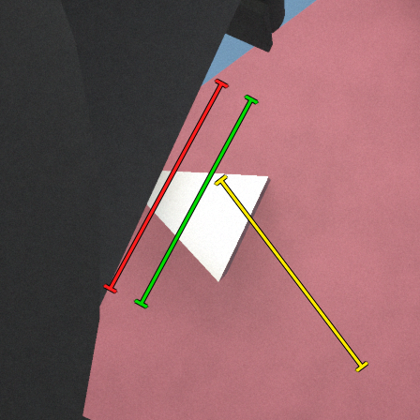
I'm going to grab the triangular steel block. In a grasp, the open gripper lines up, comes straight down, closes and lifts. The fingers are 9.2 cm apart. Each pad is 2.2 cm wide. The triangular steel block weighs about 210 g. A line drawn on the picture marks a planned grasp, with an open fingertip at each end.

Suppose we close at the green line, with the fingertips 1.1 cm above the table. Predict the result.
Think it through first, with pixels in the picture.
Open fingertips: (141, 303) and (251, 99)
Way in: clear.
The fingers overlap it by 1.2 cm from their tips.
Width at the pads: 3.3 cm
Once gripped, the pads press on it about 20° from head-on.
Weight: about 210 g
Center of mass: (205, 208), 0.4 cm horizontally from the middle of where it's gripped
The pads can hold that.
Answer: It's held firmly, and lifts cleanly.
